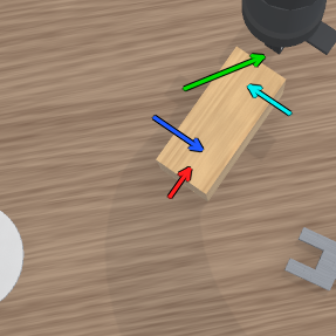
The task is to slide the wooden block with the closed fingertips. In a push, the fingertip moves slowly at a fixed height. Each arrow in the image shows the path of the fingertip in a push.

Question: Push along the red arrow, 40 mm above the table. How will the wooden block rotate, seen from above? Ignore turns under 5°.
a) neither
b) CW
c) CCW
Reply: a

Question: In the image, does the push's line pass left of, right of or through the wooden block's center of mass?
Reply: Through it

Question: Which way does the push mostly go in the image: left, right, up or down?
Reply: up

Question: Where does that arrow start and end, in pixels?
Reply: From [170, 196] to [189, 169]
